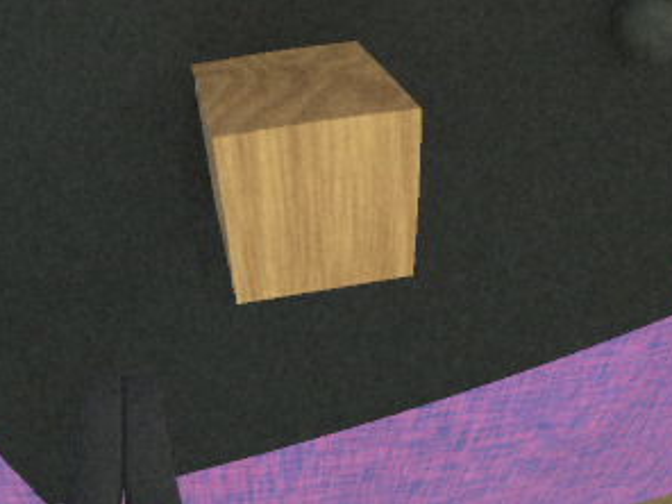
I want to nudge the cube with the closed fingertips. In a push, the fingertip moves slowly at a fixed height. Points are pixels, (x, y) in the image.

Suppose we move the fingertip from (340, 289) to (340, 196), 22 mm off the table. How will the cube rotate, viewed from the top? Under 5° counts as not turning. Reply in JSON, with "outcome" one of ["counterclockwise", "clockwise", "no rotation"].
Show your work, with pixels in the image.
In the image, it goes mostly up.
The center of mass is at (302, 164). Projected to the push's height, it's at (297, 153).
The push's line passes right of the center of mass.
Pushing up, right of the center of mass, turns it counterclockwise.
Answer: {"outcome": "counterclockwise"}
